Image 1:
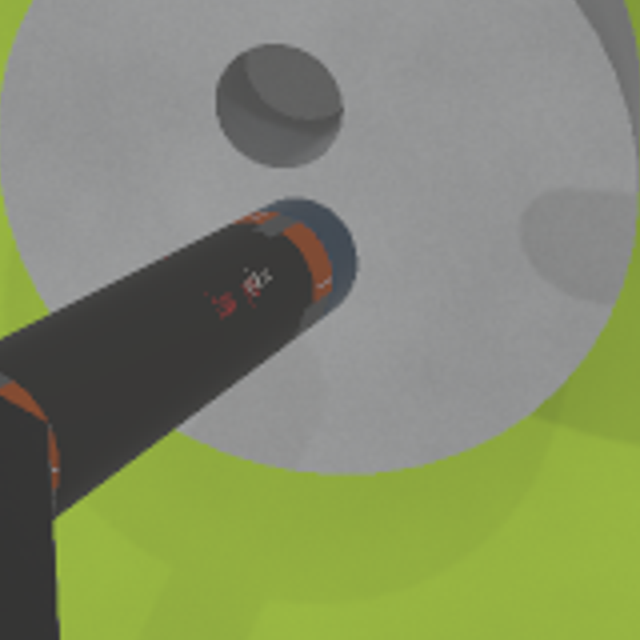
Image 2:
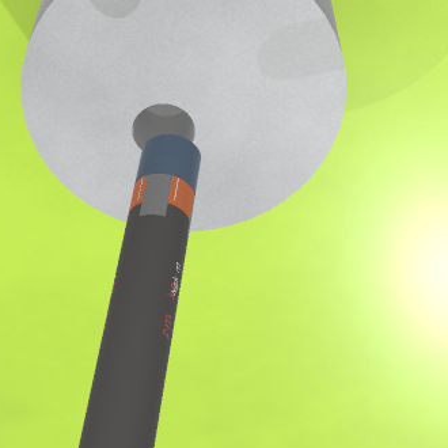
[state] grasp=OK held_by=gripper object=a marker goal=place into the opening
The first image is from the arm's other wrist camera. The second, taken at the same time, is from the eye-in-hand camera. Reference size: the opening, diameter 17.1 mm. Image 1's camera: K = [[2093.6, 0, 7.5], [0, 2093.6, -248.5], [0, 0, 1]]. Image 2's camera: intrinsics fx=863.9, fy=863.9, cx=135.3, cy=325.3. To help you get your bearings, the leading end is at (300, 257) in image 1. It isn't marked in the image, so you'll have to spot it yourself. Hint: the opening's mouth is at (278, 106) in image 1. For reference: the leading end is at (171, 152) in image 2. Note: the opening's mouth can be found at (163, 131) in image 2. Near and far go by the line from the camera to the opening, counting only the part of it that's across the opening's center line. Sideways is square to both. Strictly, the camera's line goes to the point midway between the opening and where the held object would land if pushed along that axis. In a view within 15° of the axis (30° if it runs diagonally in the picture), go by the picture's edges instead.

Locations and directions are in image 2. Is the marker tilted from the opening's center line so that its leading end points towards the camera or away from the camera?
Towards

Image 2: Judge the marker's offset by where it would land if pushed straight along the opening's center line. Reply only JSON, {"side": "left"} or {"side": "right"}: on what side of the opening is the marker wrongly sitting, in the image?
{"side": "right"}

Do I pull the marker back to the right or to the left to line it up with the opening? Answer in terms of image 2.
left

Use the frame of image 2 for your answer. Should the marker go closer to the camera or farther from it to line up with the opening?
Farther

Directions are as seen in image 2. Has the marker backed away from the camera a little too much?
No

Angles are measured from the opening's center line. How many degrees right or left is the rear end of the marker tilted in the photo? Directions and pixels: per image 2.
5° left.

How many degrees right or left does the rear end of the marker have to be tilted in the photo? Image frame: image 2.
5° right.
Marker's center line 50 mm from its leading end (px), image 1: (169, 337)
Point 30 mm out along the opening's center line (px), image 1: (234, 183)
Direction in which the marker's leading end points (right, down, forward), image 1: [0.39, 0.06, 0.92]
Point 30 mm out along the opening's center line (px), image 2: (158, 199)
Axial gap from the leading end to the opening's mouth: 27.1 mm
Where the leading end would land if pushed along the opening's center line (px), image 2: (175, 93)
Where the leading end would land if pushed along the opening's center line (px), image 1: (334, 180)
